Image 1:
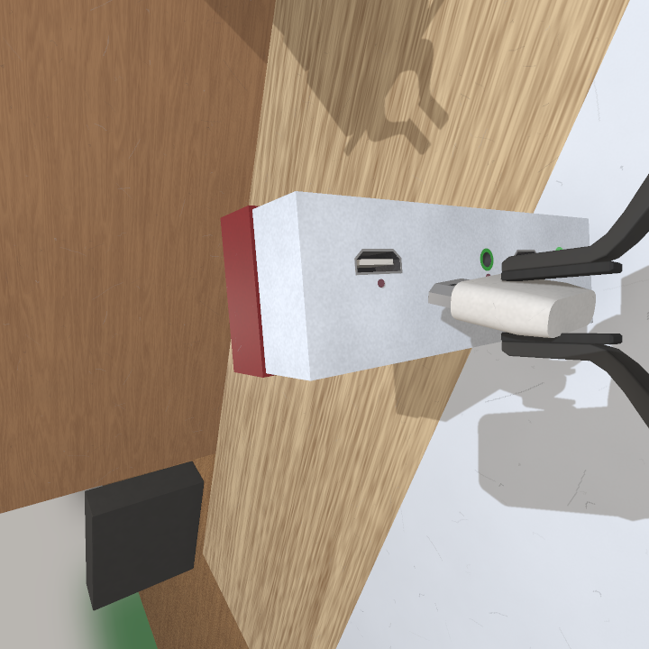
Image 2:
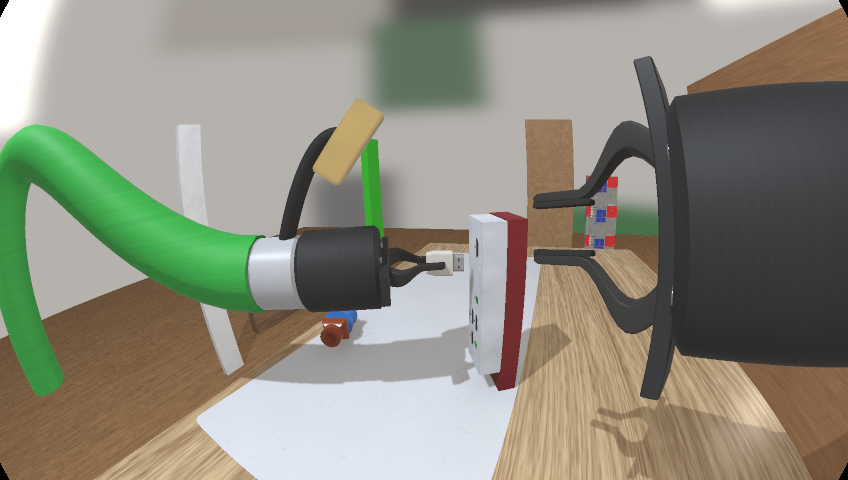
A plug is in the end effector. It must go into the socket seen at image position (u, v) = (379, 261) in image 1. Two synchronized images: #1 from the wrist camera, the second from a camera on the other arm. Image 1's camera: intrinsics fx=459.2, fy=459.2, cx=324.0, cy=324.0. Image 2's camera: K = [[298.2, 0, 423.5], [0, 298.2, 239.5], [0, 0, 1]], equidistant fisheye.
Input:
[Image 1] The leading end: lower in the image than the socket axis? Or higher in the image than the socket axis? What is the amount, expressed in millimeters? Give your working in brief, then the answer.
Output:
Leading end at [447, 289], socket at [379, 261]
Gap along the axis ≈ 8.9 mm
Pushed straight in, it lands at [419, 291]
Its miss has a component of 34.5 px toward the bottom of the picture
Scale that way ≈ 3.99 px/mm
Offset = 34.5 / 3.99 = 8.6 mm
=> lower, 8.6 mm

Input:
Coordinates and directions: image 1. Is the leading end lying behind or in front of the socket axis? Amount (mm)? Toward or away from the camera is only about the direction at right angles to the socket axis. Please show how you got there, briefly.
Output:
Image 1: leading end at [447, 289], socket at [379, 261]
Image 2: leading end at [464, 263], socket at [477, 248]
Let g be the gap along the axis, d the offset away from image 1's camera, and s the offset downward in image 1
s ≈ 8.6 mm
In image 1 it looks 15.5 mm out along the axis: 0.7 g + 0.72 d - 0.04 s = 15.5
In image 2 it looks 11.1 mm across the axis (down is positive): 0.98 d - 0.22 s = 11.1
Solving: g = 9.0 mm, d = 13.3 mm
=> behind, 13.3 mm

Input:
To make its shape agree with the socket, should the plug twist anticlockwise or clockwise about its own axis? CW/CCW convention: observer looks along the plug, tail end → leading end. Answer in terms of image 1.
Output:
clockwise

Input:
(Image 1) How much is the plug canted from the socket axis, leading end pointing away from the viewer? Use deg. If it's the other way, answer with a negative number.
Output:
2

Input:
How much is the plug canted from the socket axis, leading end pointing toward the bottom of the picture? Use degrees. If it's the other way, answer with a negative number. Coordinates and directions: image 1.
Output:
-12

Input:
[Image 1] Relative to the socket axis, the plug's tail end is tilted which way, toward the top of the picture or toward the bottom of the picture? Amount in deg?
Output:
down, 12°

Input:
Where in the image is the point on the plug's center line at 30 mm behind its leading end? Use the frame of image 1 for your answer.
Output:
[569, 312]

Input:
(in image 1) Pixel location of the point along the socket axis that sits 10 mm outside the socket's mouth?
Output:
[409, 256]

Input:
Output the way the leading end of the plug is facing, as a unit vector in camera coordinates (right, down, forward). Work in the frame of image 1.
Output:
[-0.58, -0.21, 0.78]

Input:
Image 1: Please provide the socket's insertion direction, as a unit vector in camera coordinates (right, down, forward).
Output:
[-0.60, 0.00, 0.80]

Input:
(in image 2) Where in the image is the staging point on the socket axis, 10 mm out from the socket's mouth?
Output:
[464, 249]

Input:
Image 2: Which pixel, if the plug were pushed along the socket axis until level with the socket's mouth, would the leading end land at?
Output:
[474, 262]
